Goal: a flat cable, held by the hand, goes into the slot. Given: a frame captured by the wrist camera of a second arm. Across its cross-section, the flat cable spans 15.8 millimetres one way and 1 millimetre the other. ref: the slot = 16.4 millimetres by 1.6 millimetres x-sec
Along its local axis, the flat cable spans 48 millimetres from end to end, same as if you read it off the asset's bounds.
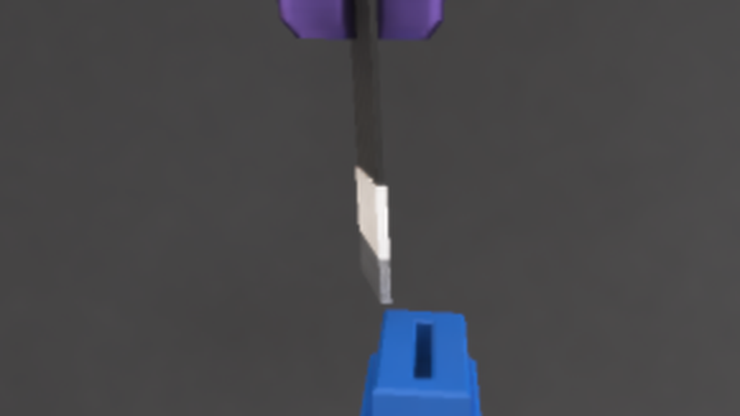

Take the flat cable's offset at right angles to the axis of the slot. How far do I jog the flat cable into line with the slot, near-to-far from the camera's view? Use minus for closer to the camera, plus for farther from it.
-12.0 mm
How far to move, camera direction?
12.0 mm toward the camera.
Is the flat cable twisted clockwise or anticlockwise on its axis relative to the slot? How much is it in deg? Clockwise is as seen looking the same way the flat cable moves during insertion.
Anticlockwise, 10.3 deg
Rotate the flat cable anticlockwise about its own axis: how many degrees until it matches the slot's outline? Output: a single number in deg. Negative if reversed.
-10.3
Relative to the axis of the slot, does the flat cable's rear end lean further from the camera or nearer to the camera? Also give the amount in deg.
Further, 2.9 deg
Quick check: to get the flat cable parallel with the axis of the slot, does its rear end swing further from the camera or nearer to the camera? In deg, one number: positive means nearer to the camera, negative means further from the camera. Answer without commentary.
+2.9
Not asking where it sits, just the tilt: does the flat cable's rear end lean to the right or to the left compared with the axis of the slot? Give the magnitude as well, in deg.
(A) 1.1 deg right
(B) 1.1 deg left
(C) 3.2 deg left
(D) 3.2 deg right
C
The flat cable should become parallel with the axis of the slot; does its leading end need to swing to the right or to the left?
Left
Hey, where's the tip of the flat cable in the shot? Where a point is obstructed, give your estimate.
(375, 285)
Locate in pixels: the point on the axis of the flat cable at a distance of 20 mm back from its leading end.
(363, 51)
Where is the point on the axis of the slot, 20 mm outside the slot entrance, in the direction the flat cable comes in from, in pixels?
(430, 100)
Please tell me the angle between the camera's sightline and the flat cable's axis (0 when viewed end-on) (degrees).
78.2 deg
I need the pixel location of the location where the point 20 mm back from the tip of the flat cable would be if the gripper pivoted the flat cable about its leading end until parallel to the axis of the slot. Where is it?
(375, 52)
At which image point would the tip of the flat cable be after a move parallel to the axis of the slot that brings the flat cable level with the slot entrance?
(375, 307)
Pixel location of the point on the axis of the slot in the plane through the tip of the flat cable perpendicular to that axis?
(423, 323)
